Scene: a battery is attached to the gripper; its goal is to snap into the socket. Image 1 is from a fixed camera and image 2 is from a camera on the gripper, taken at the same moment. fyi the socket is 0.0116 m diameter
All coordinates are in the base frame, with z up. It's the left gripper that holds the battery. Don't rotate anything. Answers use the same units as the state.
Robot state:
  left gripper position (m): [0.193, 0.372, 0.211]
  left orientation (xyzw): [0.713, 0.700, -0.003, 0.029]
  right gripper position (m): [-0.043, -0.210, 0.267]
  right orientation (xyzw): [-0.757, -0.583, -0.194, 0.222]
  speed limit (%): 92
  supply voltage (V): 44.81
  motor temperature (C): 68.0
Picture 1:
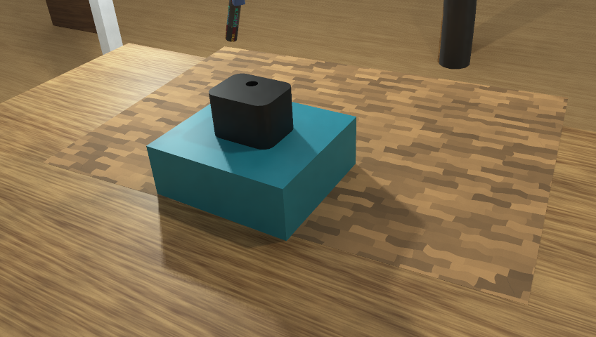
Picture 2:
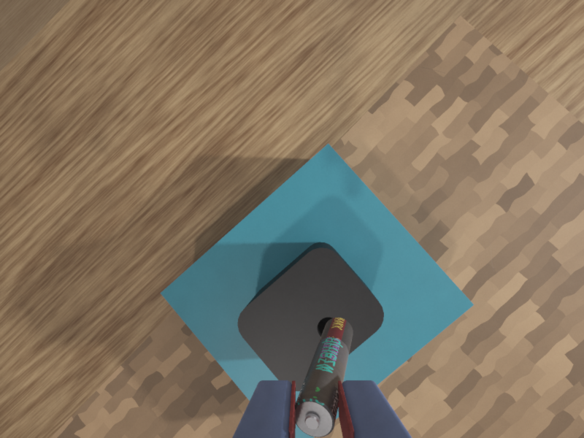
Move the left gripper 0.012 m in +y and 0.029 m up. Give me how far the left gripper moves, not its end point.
[0.000, 0.012, 0.029]
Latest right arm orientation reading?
[-0.757, -0.583, -0.194, 0.222]
